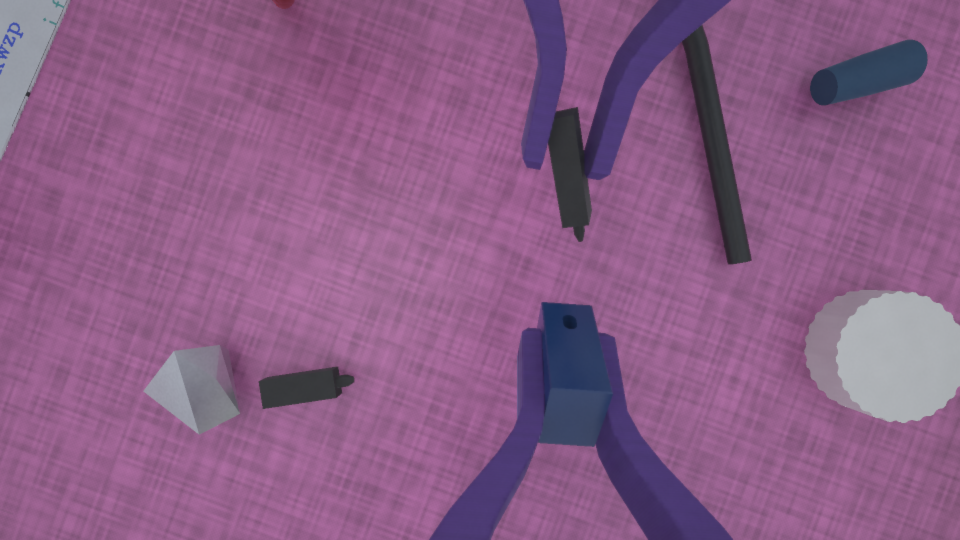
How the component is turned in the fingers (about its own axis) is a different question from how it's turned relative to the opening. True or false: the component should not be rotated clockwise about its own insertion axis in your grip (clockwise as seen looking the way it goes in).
True
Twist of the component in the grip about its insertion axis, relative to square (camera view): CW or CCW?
CW
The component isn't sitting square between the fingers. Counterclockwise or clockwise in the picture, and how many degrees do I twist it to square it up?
Counterclockwise, 15°
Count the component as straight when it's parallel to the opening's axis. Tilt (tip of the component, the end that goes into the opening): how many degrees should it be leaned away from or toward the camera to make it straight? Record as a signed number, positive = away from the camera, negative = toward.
5°
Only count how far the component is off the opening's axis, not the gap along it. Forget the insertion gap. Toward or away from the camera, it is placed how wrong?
Too far away from the camera
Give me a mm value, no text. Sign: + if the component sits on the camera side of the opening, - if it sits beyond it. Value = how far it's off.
-19.7
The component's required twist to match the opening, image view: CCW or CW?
CCW
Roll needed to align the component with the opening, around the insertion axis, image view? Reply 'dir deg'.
ccw 13
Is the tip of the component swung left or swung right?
It's swung right.
